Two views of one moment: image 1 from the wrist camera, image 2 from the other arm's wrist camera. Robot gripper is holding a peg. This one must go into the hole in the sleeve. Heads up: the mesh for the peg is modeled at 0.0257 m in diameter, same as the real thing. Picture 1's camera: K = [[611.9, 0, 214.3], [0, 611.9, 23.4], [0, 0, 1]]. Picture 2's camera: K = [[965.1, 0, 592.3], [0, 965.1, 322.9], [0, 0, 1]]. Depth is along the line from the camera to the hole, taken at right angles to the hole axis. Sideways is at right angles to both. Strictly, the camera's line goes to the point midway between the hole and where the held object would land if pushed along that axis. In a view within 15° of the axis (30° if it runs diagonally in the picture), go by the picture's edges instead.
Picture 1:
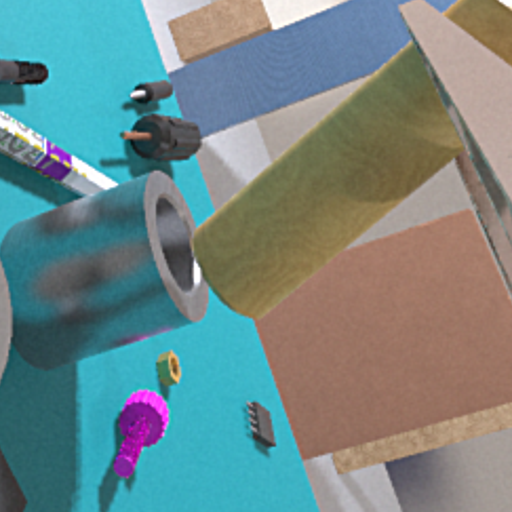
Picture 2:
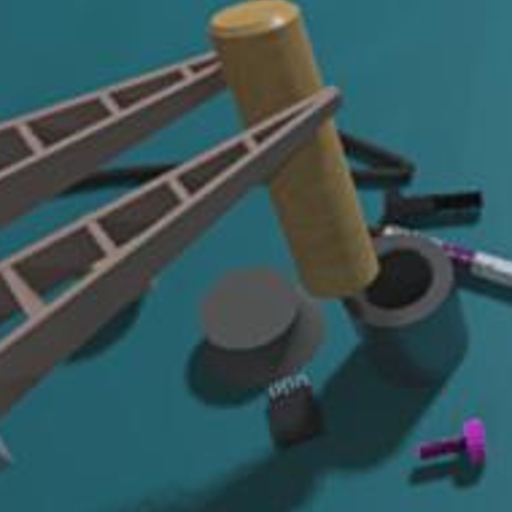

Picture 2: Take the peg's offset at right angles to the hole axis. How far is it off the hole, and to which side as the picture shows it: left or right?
17 mm to the left
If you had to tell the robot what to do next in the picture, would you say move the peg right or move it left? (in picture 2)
I'd say move it right.
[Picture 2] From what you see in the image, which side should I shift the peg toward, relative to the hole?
The right
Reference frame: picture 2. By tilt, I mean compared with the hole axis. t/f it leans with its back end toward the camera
false
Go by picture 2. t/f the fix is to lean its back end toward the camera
true
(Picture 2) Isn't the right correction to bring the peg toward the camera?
No
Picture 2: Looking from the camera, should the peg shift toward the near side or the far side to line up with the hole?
Far side
